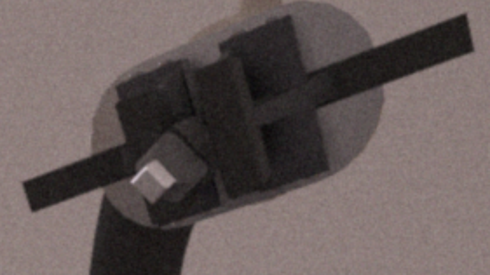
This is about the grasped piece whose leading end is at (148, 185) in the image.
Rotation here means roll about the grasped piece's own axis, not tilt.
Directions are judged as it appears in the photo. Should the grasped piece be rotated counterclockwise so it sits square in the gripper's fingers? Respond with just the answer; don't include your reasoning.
no
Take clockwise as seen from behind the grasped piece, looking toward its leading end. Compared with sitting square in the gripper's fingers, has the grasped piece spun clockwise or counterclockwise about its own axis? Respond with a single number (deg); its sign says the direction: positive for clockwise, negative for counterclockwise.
27.3
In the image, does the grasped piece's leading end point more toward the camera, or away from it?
toward
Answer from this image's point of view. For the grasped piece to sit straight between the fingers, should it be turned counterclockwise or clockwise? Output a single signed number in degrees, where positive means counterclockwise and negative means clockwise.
-27.3
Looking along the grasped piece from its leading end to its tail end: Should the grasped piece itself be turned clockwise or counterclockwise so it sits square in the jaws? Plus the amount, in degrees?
27.3° clockwise
